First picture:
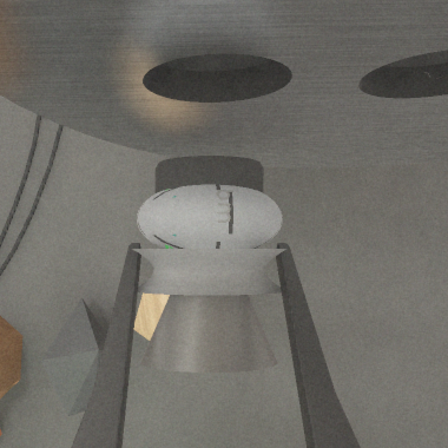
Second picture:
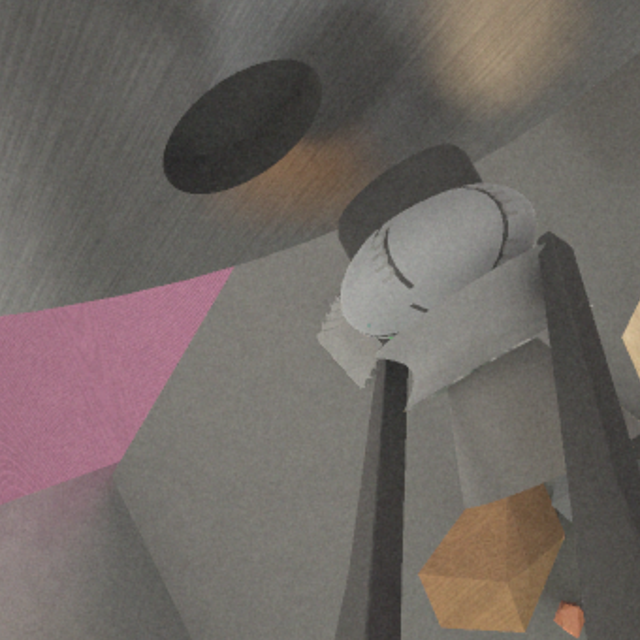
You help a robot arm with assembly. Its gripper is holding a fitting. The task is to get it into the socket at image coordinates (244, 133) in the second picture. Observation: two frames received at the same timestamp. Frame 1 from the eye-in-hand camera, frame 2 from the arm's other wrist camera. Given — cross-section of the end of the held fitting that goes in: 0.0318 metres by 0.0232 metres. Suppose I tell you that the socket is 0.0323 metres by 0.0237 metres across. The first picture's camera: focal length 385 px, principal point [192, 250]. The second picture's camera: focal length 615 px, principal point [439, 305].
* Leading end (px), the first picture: [209, 164]
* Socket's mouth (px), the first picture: [216, 81]
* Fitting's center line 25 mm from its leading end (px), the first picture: [209, 249]
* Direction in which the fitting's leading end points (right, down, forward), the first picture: [0.00, -1.00, 0.00]
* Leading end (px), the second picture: [397, 192]
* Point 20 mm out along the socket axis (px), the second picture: [299, 241]
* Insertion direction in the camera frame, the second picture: [-0.47, -0.86, 0.18]
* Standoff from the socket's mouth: 11.5 mm
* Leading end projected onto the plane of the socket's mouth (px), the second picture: [370, 143]
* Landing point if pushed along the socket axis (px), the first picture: [208, 125]
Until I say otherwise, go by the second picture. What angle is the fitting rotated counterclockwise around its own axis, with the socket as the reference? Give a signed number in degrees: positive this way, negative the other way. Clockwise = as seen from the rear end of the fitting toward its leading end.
0
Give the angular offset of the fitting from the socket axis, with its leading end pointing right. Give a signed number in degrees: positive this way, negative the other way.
+1
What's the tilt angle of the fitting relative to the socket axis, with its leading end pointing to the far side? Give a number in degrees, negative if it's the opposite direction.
-1
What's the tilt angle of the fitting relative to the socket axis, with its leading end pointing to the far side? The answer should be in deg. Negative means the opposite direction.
-1
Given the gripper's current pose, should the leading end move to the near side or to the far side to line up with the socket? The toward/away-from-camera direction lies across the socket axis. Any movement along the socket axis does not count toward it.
Near side
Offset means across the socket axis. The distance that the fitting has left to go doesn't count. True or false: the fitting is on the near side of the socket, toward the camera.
False
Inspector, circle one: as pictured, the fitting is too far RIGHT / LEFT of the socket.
Right
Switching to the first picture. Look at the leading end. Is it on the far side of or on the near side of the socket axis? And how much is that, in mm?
Far side, 29.3 mm
